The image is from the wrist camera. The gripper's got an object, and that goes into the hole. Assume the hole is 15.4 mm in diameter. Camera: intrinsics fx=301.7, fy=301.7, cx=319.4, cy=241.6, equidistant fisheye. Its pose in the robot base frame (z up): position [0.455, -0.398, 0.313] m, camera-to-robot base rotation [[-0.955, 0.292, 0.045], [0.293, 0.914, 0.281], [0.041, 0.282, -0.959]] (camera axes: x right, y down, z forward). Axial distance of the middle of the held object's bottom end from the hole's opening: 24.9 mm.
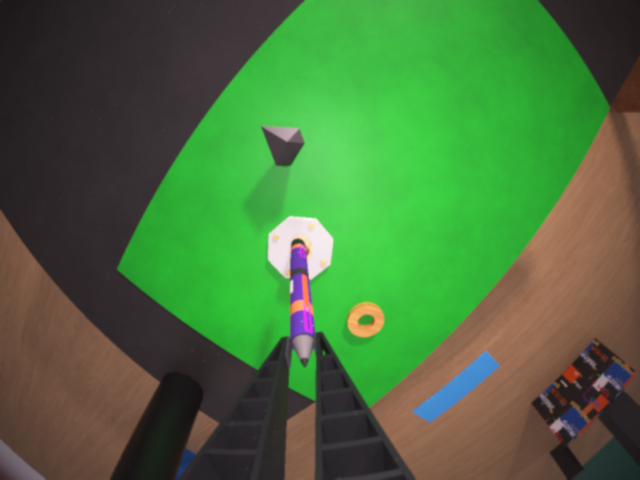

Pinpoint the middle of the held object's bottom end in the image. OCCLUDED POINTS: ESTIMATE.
(298, 244)
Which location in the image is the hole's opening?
(301, 251)
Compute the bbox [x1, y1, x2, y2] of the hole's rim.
[293, 244, 309, 259]
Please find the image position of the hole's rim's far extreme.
(301, 259)
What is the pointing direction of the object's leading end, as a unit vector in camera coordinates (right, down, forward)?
[-0.08, -0.38, 0.92]
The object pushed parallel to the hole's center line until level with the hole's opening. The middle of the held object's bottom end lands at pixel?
(298, 237)
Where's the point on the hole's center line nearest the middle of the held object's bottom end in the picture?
(301, 260)
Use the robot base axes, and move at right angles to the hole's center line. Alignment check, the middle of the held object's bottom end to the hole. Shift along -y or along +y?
+y
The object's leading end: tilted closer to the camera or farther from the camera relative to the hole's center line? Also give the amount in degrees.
Closer, 6 degrees
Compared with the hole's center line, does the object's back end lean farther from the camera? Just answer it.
Yes
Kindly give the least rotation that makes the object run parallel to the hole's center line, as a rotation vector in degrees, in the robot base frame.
[6, 1, 0]
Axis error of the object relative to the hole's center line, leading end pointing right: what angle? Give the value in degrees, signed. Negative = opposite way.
-3
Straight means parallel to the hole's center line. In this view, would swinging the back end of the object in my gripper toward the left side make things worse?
No
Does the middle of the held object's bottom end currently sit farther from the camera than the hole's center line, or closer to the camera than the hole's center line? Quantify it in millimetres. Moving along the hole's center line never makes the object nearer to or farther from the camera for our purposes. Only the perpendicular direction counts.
Closer, 14.5 mm
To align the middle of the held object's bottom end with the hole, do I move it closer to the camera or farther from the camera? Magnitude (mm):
Farther, 14.5 mm
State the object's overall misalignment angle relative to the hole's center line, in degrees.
7 degrees
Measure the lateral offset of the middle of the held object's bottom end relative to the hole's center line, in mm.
15.0 mm
